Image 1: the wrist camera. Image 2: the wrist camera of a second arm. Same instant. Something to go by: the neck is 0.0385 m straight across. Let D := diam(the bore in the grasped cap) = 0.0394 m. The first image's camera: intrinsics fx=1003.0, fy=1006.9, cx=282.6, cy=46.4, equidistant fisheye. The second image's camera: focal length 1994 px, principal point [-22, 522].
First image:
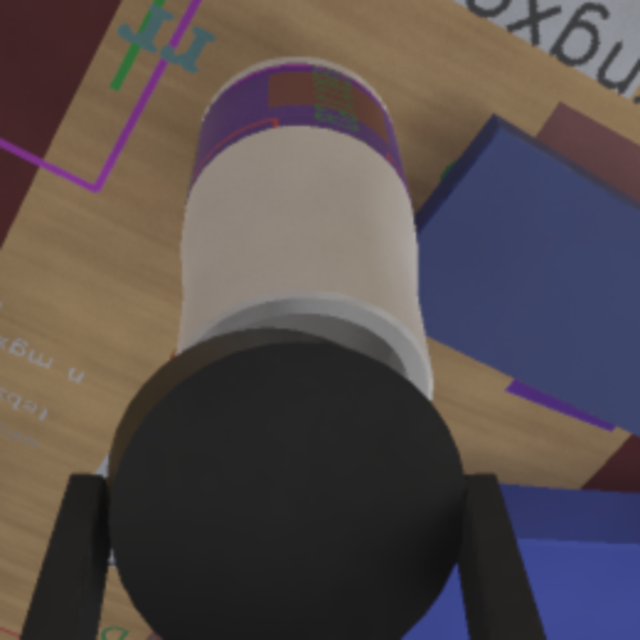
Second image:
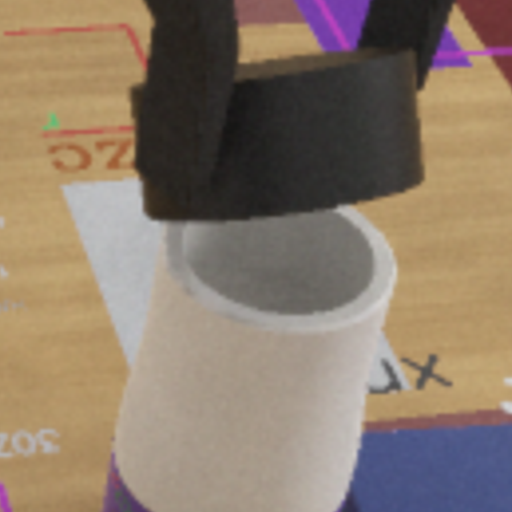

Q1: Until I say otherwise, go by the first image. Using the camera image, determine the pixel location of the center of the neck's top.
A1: [302, 398]
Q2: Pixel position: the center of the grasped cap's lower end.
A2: [265, 481]
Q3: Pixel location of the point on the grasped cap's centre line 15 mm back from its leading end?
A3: [286, 509]
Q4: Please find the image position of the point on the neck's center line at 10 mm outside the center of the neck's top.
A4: [303, 445]
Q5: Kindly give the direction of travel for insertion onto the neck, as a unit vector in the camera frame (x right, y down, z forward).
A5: [0.00, -0.37, 0.93]
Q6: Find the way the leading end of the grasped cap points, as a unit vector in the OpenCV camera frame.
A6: [-0.19, 0.19, 0.96]
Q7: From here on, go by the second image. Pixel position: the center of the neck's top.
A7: [278, 251]
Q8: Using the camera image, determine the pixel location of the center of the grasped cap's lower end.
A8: [283, 197]
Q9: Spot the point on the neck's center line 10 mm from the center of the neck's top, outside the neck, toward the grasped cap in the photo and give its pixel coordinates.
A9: [289, 202]
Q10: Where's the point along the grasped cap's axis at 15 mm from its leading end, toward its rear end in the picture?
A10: [272, 100]
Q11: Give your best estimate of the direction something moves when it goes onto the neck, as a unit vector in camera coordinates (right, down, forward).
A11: [-0.07, 0.68, 0.73]
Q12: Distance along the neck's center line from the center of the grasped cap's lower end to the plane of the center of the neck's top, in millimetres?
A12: 14.8 mm
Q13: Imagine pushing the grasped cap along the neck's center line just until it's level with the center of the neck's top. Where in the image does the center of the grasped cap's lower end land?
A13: [266, 271]
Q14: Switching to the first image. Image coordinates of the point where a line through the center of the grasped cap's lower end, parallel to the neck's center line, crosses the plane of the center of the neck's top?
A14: [266, 410]
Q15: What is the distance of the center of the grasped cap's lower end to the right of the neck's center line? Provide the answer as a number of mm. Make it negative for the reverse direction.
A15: -5.3
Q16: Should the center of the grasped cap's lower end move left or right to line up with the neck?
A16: Right
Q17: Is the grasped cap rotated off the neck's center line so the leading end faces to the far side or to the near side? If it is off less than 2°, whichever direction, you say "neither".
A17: Far side
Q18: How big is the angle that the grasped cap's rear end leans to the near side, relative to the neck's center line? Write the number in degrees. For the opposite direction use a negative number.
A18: 32.6
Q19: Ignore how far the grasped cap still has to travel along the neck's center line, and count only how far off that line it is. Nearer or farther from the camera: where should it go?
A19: nearer
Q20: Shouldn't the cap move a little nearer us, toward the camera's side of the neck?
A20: Yes
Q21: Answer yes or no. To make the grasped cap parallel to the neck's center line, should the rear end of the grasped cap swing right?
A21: No
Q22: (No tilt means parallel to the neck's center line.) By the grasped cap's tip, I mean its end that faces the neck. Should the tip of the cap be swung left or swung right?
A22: It should be swung right.
